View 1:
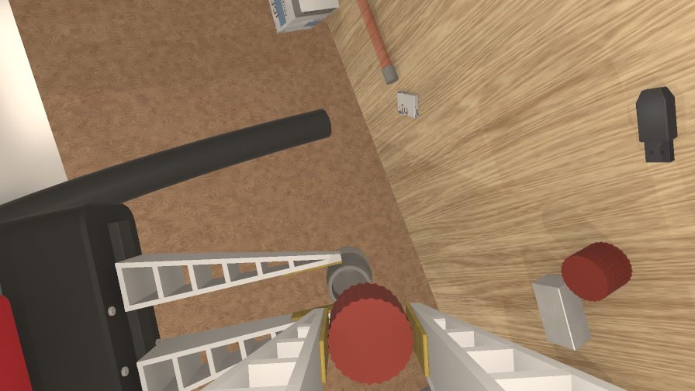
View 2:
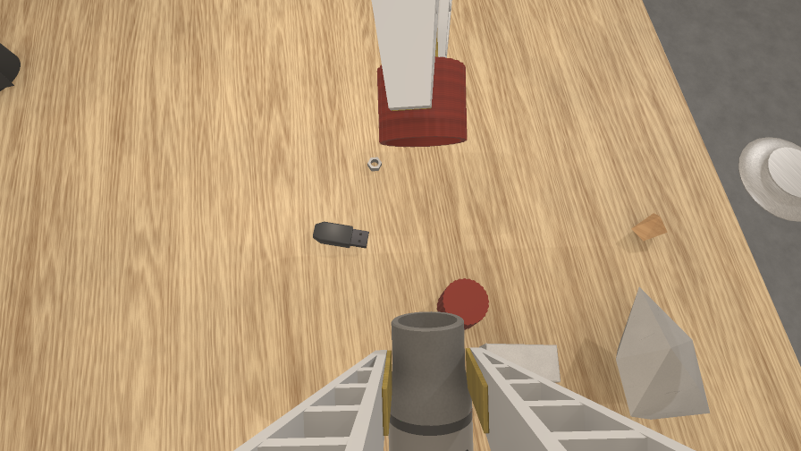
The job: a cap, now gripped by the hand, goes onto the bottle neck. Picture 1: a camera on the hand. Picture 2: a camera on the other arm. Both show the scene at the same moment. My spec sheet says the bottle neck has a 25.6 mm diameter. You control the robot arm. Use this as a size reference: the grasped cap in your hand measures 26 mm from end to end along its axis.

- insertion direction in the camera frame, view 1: [-0.01, -0.01, 1.00]
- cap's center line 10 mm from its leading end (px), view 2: (422, 113)
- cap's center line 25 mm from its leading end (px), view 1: (370, 340)

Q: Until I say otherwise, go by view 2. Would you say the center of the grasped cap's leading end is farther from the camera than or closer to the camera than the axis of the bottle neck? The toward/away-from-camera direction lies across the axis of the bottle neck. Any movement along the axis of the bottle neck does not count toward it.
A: farther
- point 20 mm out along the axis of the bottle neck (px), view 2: (425, 263)
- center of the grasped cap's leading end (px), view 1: (367, 319)
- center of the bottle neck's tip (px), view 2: (427, 319)
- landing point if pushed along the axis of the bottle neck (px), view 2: (427, 315)
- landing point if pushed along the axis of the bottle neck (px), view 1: (361, 285)
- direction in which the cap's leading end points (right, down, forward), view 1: [0.00, -0.01, 1.00]
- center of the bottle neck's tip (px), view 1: (349, 287)
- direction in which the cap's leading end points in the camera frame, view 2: [0.03, 1.00, 0.06]
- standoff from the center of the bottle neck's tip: 62.9 mm
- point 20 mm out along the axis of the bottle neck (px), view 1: (350, 296)
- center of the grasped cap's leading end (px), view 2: (423, 142)
